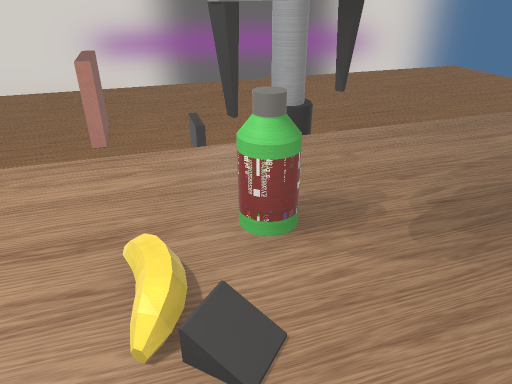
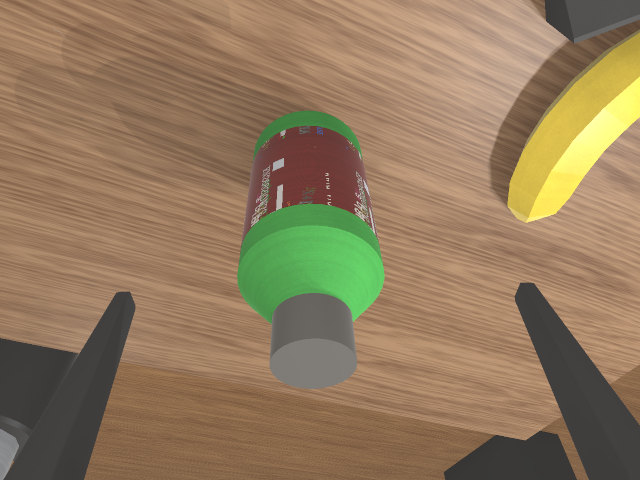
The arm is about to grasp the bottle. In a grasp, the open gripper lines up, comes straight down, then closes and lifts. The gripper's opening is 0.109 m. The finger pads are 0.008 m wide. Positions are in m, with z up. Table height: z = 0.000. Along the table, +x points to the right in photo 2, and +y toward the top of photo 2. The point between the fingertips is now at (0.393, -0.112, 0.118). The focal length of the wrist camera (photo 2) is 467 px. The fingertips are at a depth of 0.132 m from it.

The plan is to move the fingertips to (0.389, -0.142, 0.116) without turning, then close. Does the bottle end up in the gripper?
Yes

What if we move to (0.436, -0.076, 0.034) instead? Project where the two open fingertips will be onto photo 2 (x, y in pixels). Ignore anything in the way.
(286, 55) and (581, 53)

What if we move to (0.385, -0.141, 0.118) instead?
(131, 358) and (469, 348)
